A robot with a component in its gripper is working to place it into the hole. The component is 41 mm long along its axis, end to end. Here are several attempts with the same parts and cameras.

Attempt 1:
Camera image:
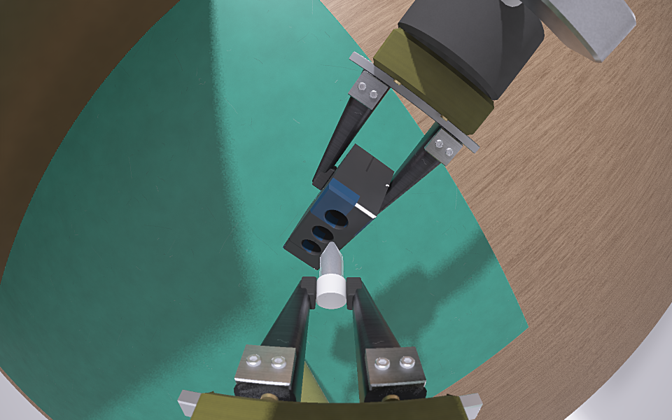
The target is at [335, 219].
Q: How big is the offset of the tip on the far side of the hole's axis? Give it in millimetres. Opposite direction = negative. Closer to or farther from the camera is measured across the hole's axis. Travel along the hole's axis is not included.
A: 15
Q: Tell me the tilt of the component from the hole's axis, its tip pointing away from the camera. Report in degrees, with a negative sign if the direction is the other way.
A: 11
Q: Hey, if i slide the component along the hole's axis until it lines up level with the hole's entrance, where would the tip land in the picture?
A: [335, 237]

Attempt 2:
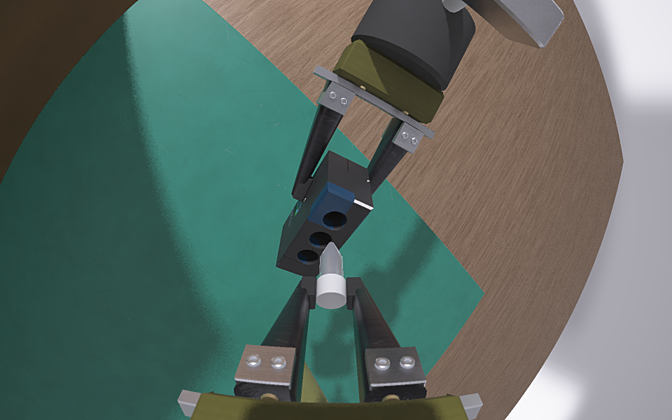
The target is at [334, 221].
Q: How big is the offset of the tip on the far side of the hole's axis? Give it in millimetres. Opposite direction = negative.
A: 9
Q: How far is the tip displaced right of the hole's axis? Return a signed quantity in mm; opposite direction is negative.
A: -2
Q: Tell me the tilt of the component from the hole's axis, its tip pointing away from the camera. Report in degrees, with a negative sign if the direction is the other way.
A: 1
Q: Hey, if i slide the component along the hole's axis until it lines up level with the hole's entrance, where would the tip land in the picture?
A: [331, 232]

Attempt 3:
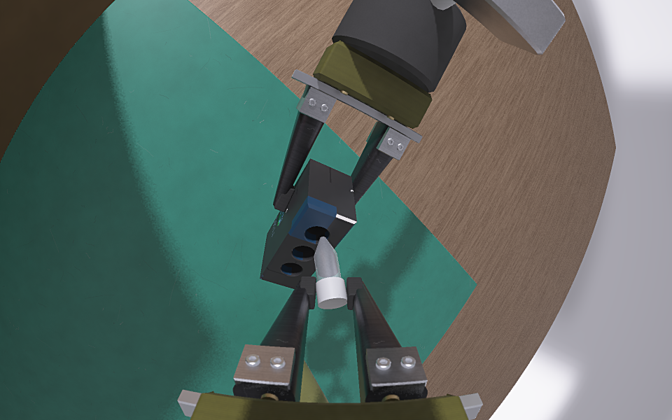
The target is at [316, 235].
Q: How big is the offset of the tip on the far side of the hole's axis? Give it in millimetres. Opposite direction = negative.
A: 1
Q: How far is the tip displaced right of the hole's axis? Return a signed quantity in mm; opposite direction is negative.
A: 3
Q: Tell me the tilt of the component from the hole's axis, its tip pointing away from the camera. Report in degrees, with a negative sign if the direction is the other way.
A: -9
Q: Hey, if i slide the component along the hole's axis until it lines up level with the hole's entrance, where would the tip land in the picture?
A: [322, 236]
